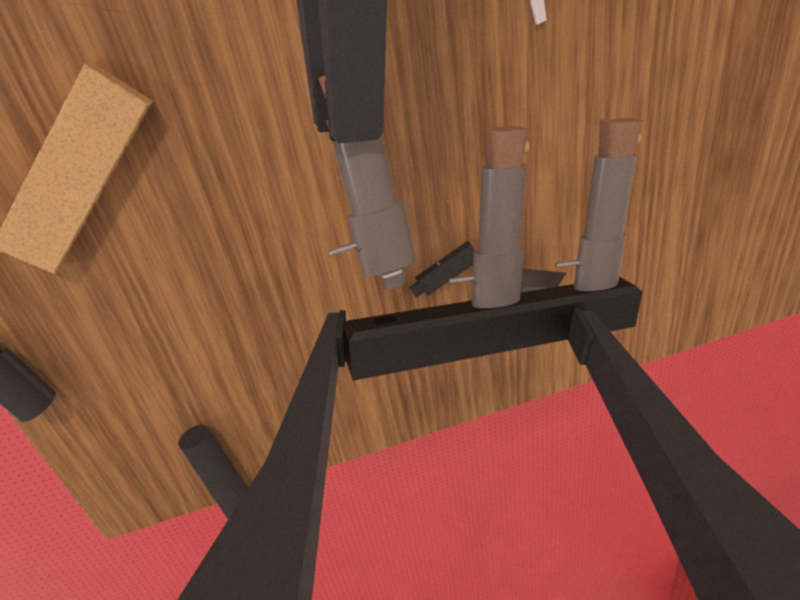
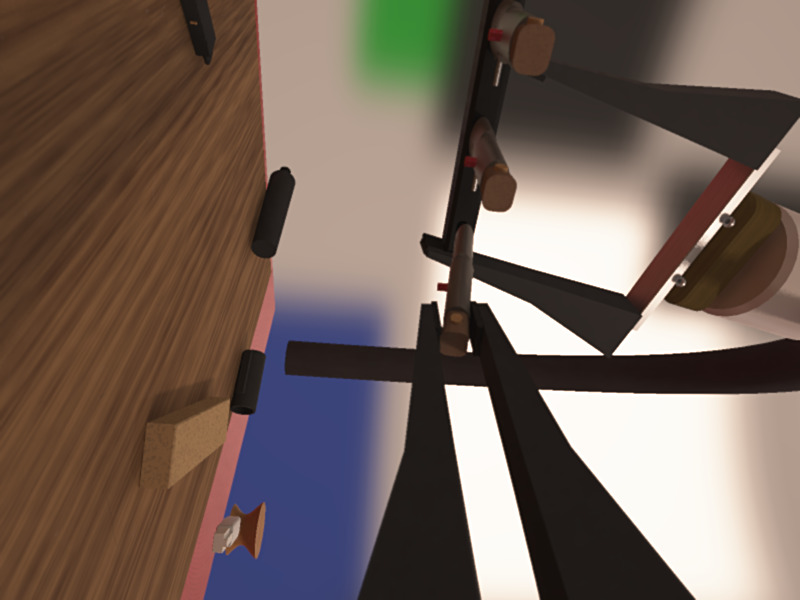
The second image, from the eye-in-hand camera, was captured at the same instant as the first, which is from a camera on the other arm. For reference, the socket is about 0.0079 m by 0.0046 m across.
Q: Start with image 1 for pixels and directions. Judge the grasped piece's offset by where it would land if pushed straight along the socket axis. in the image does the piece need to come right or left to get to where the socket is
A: left
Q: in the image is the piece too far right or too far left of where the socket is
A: too far right
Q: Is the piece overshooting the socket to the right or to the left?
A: right
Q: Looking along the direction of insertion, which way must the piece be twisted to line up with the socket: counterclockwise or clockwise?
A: clockwise
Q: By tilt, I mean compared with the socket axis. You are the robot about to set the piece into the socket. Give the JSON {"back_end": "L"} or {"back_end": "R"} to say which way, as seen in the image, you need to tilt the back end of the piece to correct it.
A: {"back_end": "R"}
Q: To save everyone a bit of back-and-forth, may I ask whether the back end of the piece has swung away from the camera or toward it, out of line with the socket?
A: Away
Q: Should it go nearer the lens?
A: Yes
